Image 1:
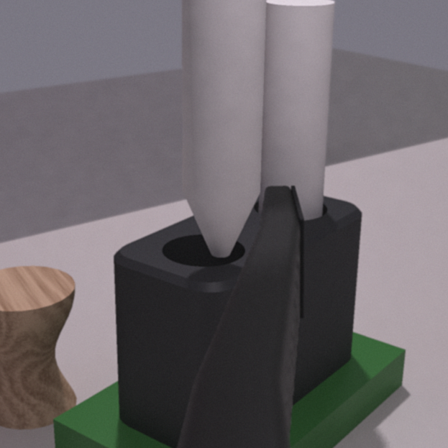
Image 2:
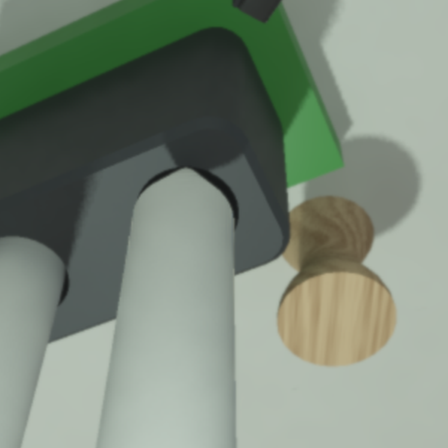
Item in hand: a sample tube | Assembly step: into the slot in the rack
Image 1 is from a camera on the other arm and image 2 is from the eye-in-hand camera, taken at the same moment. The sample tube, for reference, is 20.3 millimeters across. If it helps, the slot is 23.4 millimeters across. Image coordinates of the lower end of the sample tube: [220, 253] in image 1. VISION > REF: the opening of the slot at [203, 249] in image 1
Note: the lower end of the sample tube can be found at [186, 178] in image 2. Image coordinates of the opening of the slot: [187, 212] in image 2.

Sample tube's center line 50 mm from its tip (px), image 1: [223, 69]
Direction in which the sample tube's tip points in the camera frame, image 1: [0.00, 0.92, 0.40]
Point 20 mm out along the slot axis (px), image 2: [183, 262]
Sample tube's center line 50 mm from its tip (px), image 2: [176, 314]
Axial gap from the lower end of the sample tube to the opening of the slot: 3 mm
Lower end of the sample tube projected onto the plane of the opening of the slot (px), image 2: [186, 172]
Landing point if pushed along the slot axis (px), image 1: [220, 263]
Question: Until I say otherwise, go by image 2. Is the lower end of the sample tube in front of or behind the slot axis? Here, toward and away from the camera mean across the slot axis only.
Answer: In front
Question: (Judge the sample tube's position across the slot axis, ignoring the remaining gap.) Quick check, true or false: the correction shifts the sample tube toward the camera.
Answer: False
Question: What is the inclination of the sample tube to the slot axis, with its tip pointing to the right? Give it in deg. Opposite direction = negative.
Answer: -1
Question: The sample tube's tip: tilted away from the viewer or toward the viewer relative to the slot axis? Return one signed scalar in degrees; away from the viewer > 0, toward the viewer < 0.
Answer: 2
